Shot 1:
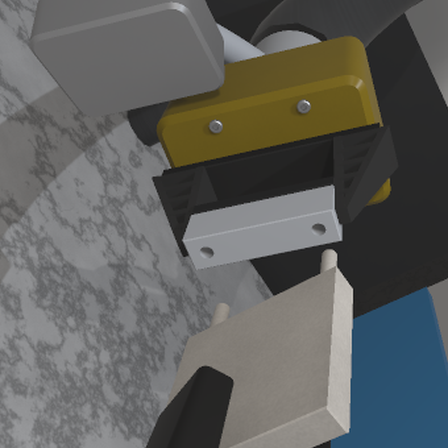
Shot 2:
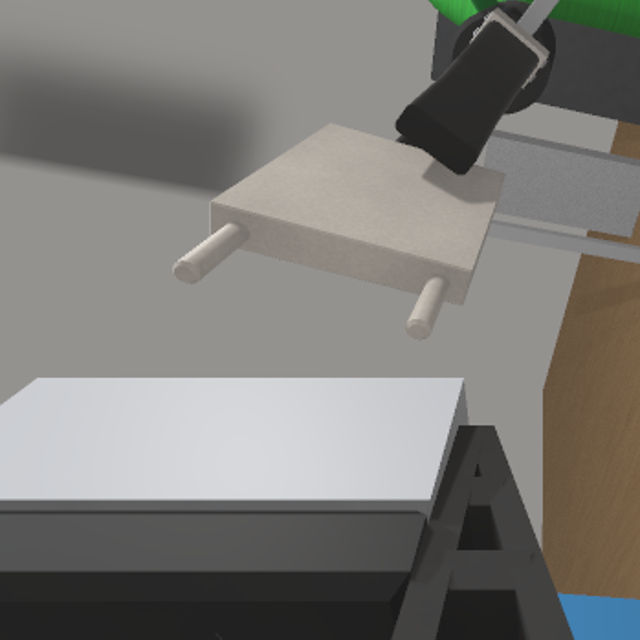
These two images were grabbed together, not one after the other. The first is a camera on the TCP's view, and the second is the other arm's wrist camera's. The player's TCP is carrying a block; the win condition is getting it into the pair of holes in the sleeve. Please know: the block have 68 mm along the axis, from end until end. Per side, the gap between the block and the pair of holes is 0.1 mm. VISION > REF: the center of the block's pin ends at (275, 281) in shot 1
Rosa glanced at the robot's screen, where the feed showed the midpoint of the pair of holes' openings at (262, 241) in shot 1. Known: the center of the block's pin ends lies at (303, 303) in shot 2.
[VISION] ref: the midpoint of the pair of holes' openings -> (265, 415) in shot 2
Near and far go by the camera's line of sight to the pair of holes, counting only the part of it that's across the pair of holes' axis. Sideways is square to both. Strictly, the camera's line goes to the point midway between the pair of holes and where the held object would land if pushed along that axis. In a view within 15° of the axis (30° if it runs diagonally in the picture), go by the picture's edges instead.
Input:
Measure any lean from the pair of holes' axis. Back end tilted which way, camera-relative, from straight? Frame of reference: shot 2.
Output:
Toward the camera.
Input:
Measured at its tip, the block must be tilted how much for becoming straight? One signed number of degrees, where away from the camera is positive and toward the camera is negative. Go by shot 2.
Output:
-2°
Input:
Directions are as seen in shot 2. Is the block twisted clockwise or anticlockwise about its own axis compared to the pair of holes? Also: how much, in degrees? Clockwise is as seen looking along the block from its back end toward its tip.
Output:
17 degrees anticlockwise
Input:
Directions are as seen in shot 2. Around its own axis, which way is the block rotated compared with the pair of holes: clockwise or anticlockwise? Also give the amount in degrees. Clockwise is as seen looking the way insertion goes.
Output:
17 degrees anticlockwise
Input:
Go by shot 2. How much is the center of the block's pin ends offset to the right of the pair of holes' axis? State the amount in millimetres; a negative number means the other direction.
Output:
-5
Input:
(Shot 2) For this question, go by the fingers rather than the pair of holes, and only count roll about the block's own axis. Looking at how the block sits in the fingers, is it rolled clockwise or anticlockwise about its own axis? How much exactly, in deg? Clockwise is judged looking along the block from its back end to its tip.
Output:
23 degrees clockwise
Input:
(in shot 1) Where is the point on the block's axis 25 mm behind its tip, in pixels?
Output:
(264, 335)
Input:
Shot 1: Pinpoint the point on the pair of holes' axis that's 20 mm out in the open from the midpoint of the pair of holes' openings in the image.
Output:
(255, 277)
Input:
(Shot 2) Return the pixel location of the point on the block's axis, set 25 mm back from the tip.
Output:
(360, 233)
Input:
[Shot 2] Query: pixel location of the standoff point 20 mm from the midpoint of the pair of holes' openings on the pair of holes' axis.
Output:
(332, 319)
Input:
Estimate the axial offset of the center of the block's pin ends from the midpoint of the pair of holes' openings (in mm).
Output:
24
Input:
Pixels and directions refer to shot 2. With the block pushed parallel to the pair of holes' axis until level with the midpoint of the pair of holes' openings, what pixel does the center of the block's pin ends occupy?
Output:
(211, 414)
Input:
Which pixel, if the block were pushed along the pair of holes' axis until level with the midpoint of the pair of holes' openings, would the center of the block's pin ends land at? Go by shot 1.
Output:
(281, 237)
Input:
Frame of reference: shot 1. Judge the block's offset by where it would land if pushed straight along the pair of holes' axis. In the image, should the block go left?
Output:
Yes
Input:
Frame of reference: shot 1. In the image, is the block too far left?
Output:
No
